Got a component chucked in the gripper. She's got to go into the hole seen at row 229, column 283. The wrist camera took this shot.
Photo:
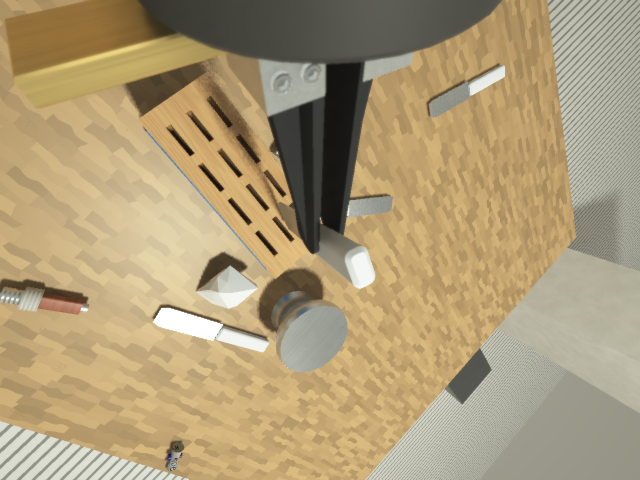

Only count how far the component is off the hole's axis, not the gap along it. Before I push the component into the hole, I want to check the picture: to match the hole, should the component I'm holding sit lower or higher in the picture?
lower
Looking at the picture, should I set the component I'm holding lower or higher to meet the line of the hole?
lower
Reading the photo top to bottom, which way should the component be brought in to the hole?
Toward the bottom
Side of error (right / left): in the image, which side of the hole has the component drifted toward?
Left
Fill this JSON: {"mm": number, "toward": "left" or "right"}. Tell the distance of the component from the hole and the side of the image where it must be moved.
{"mm": 1.5, "toward": "right"}
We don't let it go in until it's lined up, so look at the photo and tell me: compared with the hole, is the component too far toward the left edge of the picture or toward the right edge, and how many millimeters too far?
Toward the left edge, 1.5 mm
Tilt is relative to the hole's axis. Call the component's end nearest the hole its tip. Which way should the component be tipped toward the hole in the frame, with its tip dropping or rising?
dropping
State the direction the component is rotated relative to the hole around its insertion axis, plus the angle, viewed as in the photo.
clockwise, 15°
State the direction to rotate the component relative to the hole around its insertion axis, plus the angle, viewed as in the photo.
counterclockwise, 15°
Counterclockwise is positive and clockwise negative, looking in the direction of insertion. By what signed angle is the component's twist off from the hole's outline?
-15°
